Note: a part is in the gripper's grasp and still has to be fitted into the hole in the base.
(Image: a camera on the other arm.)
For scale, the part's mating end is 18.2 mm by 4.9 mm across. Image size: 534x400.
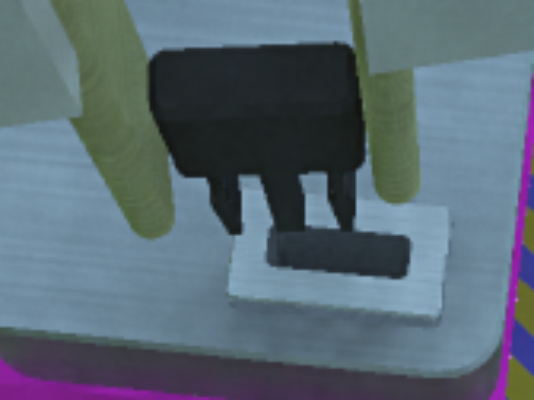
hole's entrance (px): [338, 251]
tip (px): [291, 215]
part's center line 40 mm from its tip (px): [252, 82]
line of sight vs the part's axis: 21°
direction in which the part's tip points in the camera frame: [0.05, 0.13, 0.99]
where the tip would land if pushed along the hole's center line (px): [297, 237]
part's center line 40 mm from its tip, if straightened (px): [252, 82]

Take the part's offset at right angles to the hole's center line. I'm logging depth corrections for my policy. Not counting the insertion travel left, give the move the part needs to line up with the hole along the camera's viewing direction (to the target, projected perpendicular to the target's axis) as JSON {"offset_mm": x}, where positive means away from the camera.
{"offset_mm": -3}

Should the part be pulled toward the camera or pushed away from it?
pulled

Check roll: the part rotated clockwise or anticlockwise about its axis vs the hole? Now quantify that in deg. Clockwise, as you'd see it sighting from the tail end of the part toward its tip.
anticlockwise, 8°

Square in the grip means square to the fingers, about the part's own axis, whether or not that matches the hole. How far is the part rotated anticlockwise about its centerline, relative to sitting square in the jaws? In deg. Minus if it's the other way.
-6
